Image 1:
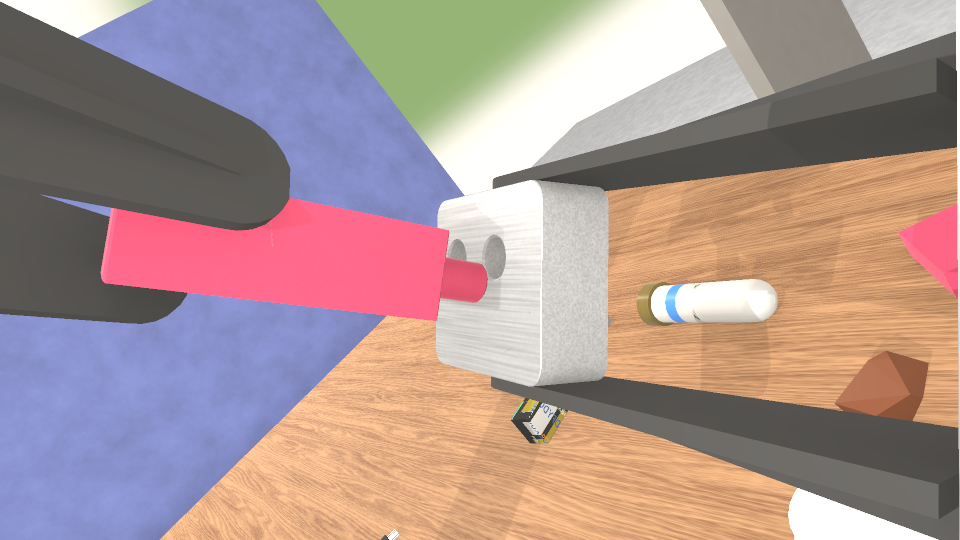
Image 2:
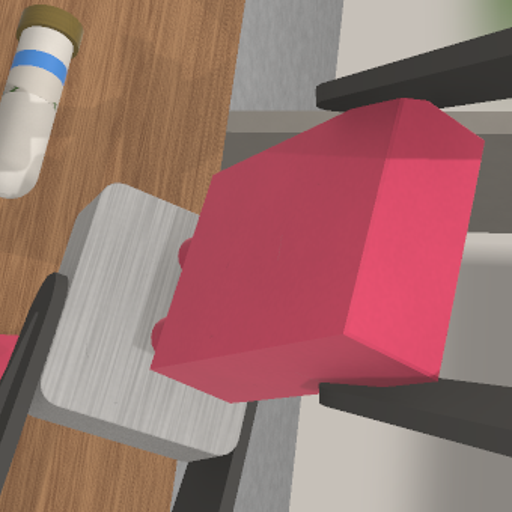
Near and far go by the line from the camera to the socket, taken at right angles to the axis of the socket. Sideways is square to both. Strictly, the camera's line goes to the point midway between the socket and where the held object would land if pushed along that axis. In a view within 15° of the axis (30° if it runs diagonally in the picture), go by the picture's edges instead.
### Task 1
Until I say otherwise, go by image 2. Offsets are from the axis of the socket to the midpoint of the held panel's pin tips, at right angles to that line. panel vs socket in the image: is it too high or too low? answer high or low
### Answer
high
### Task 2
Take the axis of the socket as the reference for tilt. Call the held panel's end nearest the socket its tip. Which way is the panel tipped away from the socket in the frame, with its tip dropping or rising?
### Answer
rising
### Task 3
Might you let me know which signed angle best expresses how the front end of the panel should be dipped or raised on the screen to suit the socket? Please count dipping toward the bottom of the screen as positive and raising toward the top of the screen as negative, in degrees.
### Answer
+7°
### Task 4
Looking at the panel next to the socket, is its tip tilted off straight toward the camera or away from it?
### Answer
Its tip is tilted off toward the camera.
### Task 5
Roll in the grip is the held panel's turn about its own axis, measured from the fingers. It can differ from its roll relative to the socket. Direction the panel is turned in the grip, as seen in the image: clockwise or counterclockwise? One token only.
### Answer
clockwise
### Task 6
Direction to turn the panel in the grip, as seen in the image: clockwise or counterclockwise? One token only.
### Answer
counterclockwise
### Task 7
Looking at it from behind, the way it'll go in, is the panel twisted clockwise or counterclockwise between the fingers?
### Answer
clockwise
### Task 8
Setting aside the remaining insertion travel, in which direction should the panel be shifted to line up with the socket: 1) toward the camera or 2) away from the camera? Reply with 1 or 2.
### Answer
2
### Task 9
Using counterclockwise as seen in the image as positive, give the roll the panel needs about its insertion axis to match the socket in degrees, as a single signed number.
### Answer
2
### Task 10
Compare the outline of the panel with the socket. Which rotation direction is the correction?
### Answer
Counterclockwise
